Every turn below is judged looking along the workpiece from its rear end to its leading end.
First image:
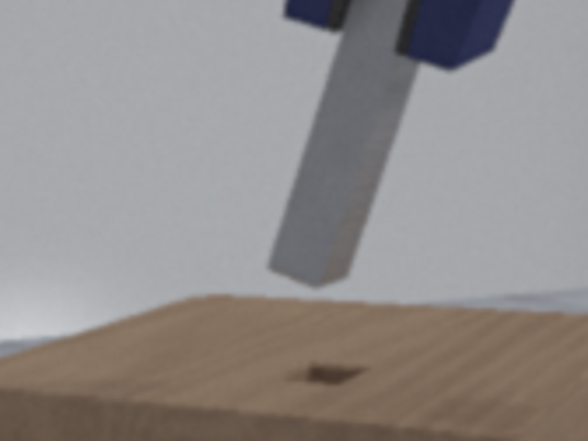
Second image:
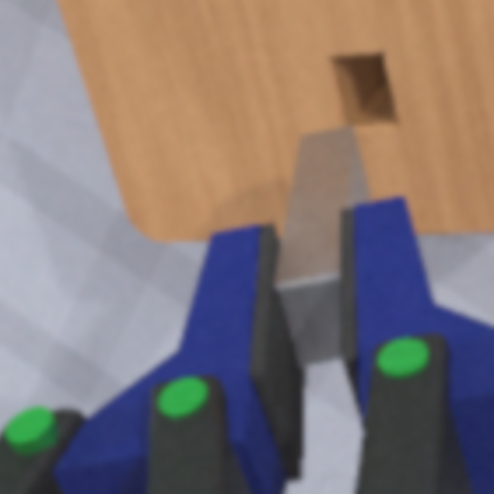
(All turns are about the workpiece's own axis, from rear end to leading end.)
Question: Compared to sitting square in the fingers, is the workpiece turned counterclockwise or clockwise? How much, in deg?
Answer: 0 deg
